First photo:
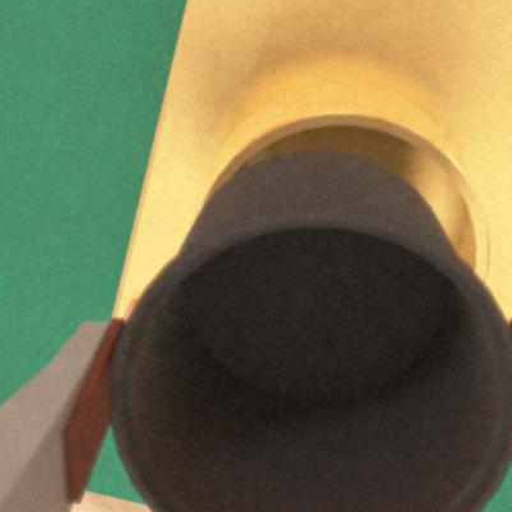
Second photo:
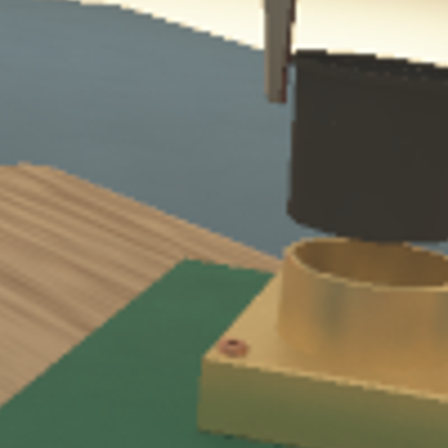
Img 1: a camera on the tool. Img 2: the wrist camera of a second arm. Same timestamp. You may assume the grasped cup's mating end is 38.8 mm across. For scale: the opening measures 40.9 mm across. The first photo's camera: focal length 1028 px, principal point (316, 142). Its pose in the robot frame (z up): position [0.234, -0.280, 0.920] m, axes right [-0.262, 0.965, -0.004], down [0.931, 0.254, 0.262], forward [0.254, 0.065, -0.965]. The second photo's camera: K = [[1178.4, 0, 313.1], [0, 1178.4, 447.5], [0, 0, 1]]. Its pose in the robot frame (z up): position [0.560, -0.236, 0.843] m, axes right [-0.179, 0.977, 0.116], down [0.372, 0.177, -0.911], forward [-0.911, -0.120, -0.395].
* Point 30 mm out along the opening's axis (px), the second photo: (398, 131)
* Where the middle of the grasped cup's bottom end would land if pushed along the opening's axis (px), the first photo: (317, 257)
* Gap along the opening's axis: 9 mm
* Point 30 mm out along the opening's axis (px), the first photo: (344, 347)
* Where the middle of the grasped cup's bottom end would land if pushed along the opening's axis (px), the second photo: (365, 260)
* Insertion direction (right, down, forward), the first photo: [0.00, -0.26, 0.96]
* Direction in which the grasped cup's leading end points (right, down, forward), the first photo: [0.00, -0.26, 0.96]
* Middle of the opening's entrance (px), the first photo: (340, 256)
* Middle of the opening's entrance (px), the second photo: (379, 261)
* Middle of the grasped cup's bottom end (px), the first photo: (316, 281)
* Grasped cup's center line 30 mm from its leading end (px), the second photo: (389, 89)
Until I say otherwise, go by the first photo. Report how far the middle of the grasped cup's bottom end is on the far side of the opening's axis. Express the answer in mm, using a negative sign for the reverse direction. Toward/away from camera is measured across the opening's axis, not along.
0
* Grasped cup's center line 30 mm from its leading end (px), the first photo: (316, 384)
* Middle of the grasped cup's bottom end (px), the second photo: (370, 222)
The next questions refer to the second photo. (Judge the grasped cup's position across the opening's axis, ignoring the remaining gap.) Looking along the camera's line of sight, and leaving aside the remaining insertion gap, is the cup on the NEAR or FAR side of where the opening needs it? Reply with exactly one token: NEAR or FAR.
NEAR
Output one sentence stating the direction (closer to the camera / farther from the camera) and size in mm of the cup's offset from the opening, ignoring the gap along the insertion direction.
The cup is 1 mm closer to the camera.
